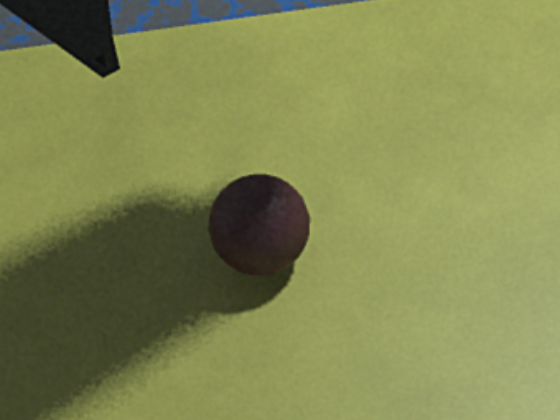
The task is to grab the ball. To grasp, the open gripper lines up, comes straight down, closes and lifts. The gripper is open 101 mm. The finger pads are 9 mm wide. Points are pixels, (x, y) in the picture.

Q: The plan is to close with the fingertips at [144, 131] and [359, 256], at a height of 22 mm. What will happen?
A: It's held firmly, and lifts cleanly.
